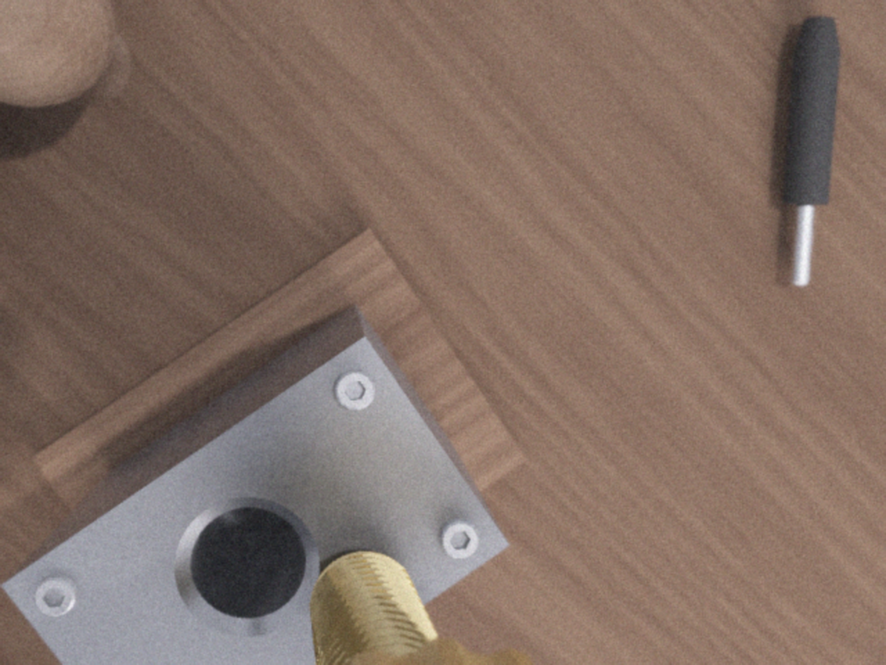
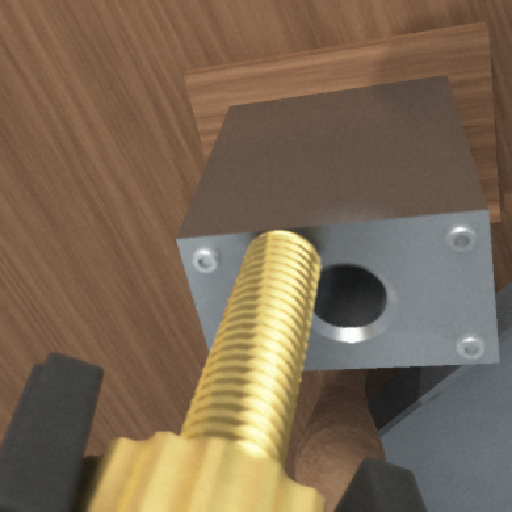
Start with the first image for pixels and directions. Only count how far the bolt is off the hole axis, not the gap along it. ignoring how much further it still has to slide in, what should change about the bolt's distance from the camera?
make it closer
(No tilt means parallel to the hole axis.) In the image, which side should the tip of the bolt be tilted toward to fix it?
Right
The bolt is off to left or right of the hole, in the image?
Right
